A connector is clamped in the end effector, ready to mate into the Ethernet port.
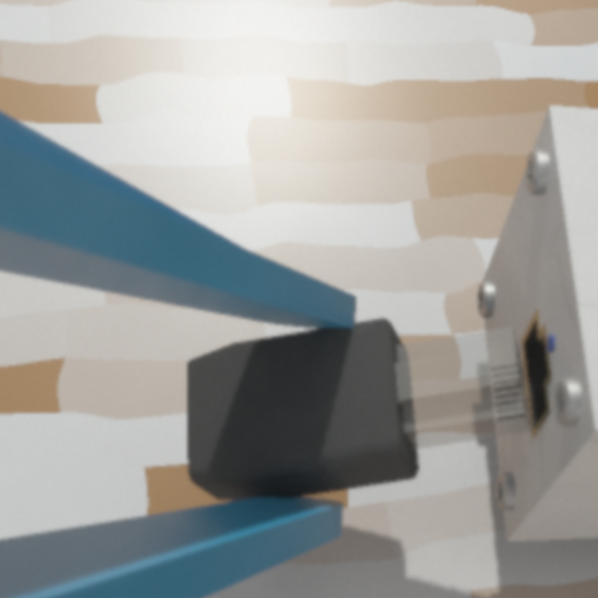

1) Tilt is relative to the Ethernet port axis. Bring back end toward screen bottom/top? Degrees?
Toward screen top, 9°
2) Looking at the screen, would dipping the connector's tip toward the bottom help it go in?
Yes
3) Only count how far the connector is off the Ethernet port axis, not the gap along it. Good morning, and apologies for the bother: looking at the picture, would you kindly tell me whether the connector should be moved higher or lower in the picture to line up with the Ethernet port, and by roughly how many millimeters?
Higher, by 0.6 mm
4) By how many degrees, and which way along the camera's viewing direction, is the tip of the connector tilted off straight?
18° toward the camera
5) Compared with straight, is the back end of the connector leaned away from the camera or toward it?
Away from the camera
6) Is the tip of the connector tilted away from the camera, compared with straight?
No
